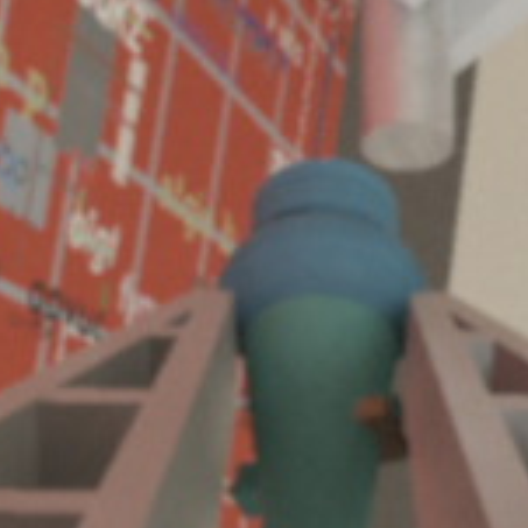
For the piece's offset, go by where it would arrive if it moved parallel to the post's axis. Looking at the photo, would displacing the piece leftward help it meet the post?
No

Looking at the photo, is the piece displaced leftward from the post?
Yes

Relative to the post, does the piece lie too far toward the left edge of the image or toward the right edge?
It lies too far toward the left edge.

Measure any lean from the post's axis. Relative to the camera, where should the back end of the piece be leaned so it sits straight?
Away from the camera

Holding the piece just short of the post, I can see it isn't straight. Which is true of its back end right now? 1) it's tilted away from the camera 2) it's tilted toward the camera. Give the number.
2

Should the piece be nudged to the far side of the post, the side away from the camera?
No

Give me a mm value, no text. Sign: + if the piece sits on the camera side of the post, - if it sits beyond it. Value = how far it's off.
-4.6
